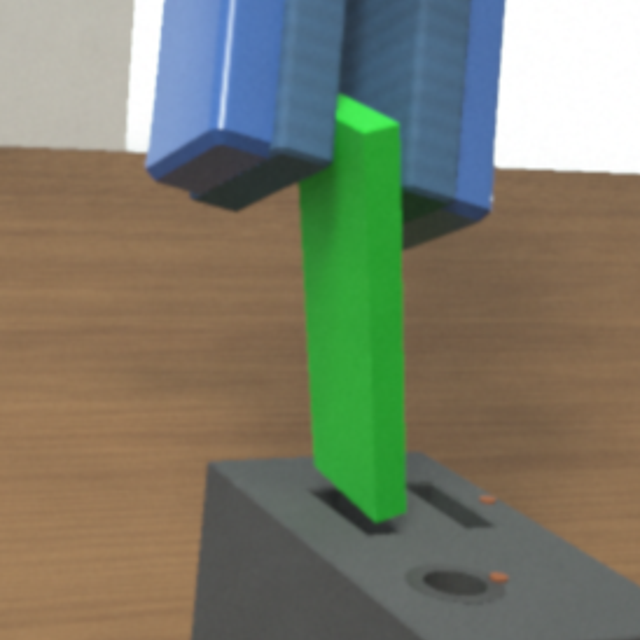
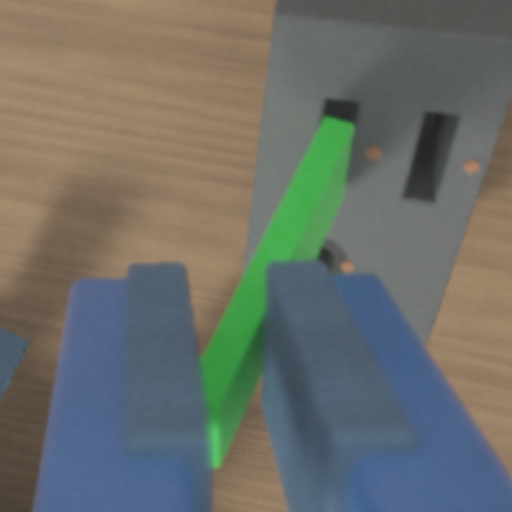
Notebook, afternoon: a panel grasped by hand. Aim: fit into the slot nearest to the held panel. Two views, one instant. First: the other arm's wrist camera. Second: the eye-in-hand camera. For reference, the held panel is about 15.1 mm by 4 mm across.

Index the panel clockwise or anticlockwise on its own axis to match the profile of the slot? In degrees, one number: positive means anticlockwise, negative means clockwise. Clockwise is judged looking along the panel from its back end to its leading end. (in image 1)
-2

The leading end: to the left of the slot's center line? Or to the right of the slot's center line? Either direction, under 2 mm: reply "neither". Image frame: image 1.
neither

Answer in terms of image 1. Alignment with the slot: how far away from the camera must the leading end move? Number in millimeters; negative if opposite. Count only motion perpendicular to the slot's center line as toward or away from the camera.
0

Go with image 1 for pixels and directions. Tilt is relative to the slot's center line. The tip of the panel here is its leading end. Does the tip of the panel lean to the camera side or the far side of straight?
It leans to the far side, by 14°.

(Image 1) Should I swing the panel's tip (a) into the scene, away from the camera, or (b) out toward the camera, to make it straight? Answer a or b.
b
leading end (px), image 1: (358, 489)
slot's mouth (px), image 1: (354, 509)
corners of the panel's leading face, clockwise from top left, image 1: (314, 467), (342, 458), (406, 513), (375, 524)
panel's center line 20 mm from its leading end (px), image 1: (353, 338)
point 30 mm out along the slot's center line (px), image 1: (388, 260)
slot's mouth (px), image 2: (334, 147)
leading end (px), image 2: (334, 158)
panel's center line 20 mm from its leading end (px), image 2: (284, 262)
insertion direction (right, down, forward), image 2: [0.21, -0.66, 0.72]
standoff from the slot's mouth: 3 mm
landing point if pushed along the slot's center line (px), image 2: (335, 147)
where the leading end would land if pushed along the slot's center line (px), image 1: (356, 509)

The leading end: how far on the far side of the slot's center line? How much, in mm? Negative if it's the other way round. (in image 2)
0
